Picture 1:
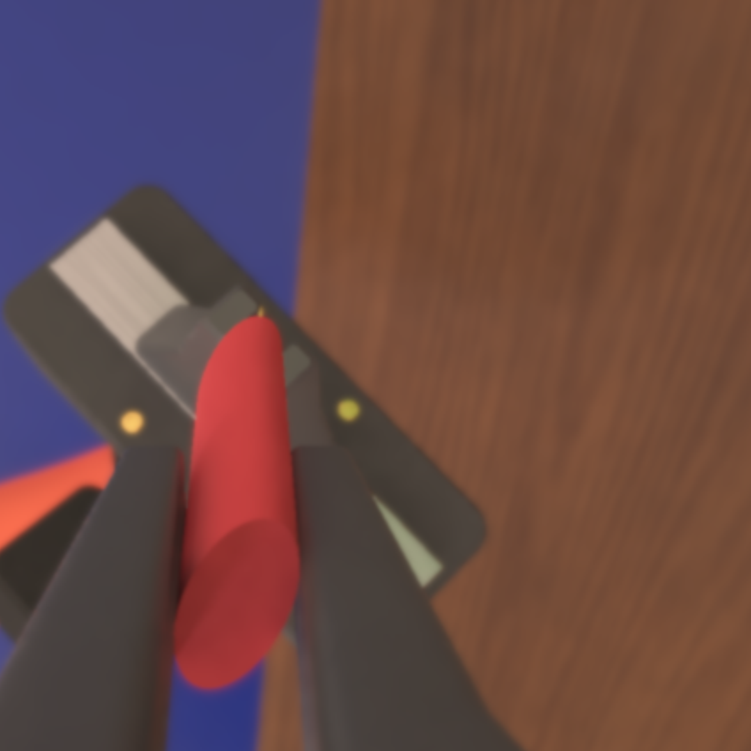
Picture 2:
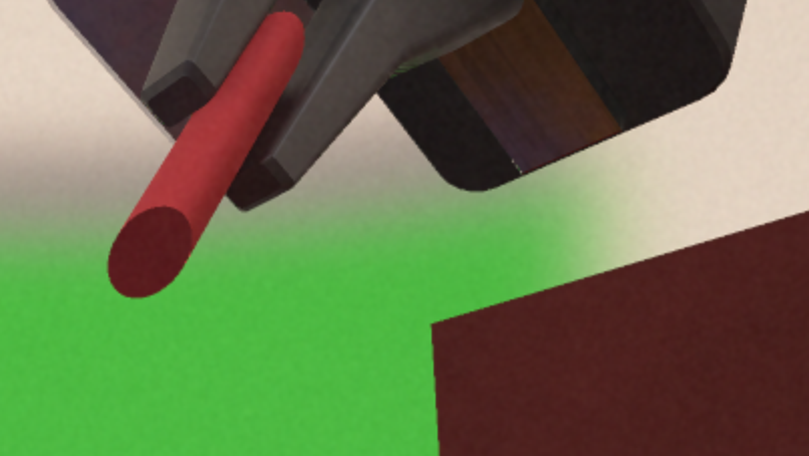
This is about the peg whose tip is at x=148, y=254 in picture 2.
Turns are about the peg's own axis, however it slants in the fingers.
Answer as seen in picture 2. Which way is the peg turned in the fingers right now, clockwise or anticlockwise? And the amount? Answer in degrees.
18.9° anticlockwise
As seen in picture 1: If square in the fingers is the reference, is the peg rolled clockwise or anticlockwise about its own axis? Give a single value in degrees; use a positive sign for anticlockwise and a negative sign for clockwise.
-18.9
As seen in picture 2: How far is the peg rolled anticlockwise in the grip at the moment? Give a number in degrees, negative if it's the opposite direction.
18.9
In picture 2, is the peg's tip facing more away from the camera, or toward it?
toward
